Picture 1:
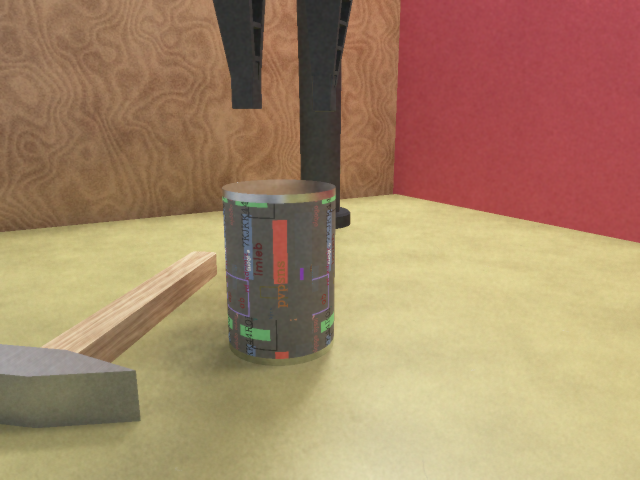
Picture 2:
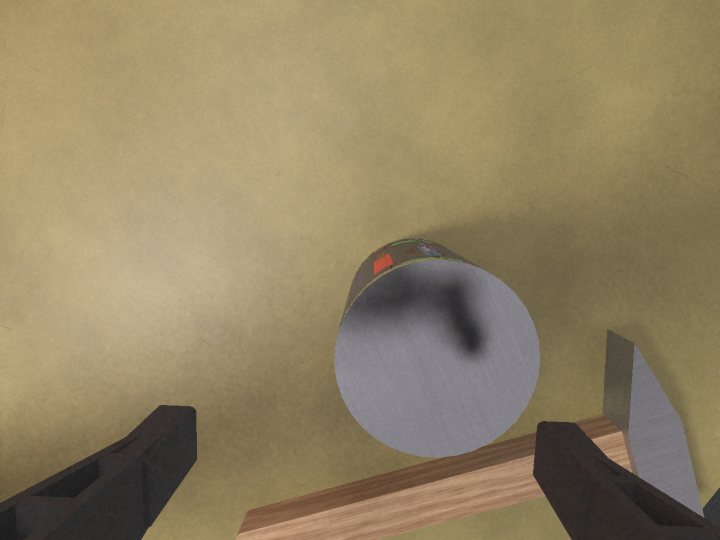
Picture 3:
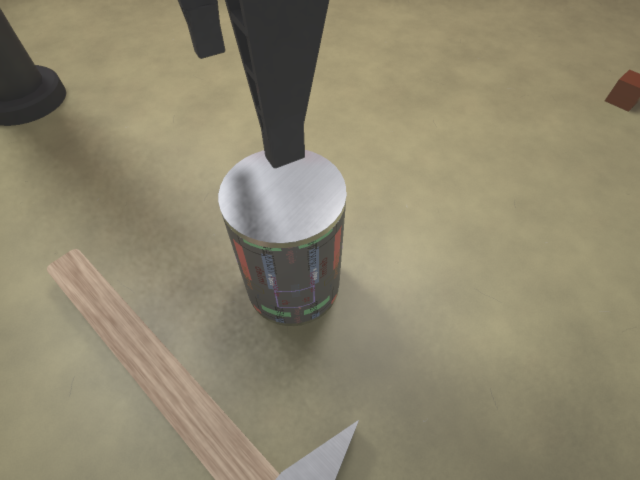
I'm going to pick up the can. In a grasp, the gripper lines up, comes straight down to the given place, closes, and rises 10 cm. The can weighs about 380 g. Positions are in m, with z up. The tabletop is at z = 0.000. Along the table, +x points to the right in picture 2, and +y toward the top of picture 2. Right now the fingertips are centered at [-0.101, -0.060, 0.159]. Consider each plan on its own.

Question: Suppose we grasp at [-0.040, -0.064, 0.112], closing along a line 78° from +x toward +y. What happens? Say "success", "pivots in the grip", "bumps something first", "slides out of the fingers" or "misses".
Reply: misses

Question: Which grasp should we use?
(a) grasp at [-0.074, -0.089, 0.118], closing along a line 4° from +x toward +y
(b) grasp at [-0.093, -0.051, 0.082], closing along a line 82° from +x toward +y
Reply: (b)

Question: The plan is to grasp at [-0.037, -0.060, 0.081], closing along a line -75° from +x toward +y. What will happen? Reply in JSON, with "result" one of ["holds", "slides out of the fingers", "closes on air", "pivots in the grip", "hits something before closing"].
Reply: {"result": "slides out of the fingers"}

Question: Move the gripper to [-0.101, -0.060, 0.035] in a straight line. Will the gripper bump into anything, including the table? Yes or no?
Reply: Yes

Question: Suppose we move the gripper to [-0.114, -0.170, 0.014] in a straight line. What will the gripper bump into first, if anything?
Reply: The hammer

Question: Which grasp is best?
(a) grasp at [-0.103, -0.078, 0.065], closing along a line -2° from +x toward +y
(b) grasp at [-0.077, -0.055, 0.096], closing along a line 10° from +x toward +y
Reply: (b)

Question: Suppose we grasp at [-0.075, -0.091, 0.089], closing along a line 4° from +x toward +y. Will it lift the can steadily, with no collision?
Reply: No.

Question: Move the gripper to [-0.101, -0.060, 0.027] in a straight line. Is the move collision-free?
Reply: No.

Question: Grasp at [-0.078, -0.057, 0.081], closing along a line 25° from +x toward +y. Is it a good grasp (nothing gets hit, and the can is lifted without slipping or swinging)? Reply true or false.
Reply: true

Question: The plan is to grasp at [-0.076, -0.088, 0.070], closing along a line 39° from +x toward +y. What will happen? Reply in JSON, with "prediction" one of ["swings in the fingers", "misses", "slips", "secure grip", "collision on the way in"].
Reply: {"prediction": "collision on the way in"}

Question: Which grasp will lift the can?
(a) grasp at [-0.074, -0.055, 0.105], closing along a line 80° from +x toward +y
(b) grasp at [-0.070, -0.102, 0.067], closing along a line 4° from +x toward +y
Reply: (a)

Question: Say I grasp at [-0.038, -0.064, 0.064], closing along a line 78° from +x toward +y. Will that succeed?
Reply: No.

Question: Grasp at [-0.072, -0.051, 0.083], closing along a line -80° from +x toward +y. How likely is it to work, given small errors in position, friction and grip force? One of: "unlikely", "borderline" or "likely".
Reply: likely
